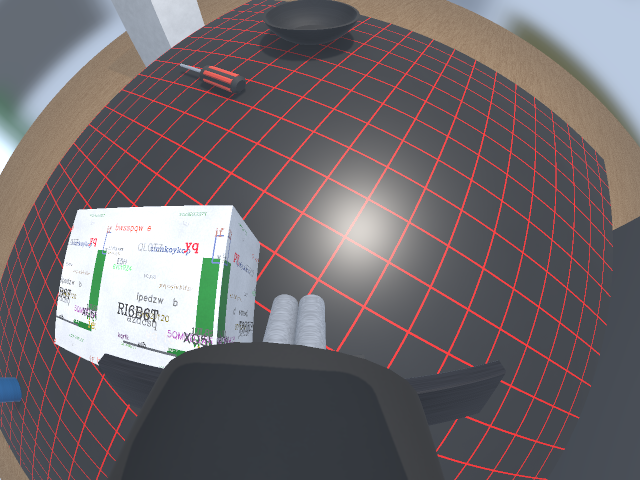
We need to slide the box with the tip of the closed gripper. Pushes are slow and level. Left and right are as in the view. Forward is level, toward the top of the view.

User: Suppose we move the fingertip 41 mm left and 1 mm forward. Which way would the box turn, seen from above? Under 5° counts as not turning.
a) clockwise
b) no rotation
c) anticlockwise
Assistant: b
